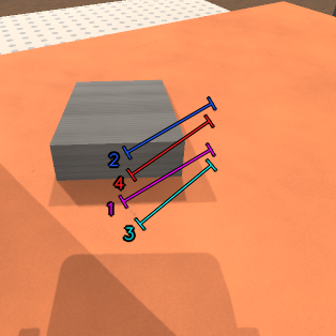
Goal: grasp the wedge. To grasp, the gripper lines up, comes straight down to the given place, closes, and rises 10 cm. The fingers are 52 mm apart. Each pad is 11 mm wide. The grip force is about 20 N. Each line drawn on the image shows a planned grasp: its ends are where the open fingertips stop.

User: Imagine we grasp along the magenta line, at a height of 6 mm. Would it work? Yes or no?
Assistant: No
